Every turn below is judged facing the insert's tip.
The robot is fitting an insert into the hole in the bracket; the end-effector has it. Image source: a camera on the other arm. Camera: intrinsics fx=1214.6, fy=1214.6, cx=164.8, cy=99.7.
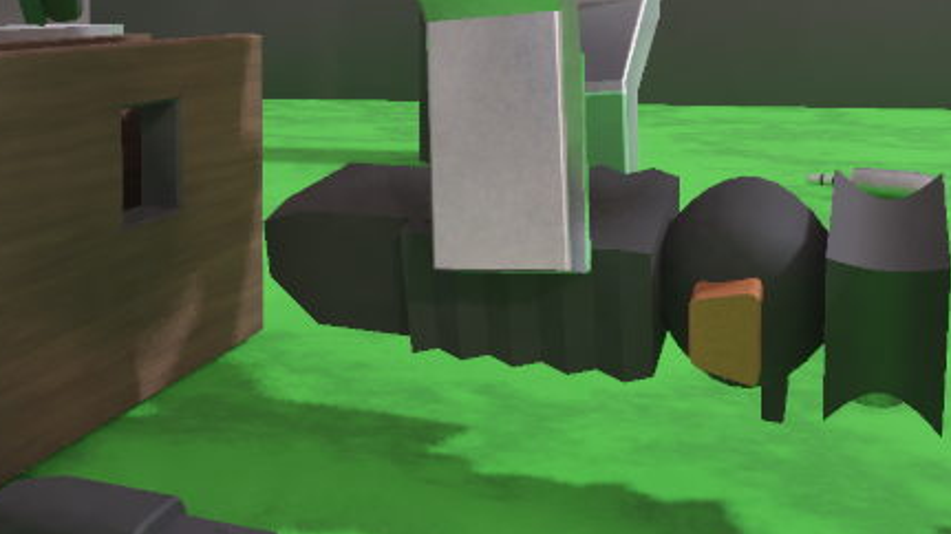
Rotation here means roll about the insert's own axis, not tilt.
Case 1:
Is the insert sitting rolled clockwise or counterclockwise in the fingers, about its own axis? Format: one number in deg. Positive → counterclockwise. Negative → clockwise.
-28
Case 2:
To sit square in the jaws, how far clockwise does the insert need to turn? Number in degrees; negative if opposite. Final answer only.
-28
